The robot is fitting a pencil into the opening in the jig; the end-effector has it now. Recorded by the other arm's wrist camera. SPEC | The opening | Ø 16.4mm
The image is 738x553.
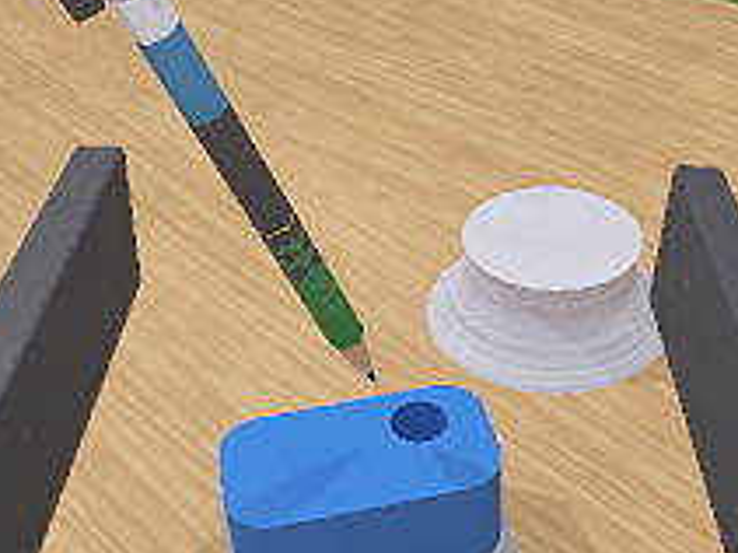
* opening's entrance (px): (419, 421)
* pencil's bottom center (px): (375, 381)
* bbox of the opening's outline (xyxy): [390, 401, 447, 442]
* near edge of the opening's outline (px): (420, 442)
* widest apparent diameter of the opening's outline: 58 px
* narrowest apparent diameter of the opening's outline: 41 px
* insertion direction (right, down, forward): [0.04, 0.80, 0.60]
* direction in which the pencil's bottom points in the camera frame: [0.34, 0.64, 0.69]
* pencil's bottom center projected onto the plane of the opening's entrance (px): (379, 432)

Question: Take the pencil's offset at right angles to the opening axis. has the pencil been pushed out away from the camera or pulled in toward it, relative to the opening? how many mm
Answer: pulled in toward the camera, 3.4 mm

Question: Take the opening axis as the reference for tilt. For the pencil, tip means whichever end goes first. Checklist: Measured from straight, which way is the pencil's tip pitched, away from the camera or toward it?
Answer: The tip is pitched 9° away from the camera.

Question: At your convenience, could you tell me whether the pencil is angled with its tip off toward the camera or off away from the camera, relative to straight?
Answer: Away

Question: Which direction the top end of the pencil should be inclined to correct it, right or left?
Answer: It should be inclined to the right.

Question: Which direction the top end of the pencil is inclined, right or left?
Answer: It is inclined to the left.

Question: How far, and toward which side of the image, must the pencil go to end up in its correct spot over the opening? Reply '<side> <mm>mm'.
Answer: right 11.4mm
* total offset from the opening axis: 11.9 mm
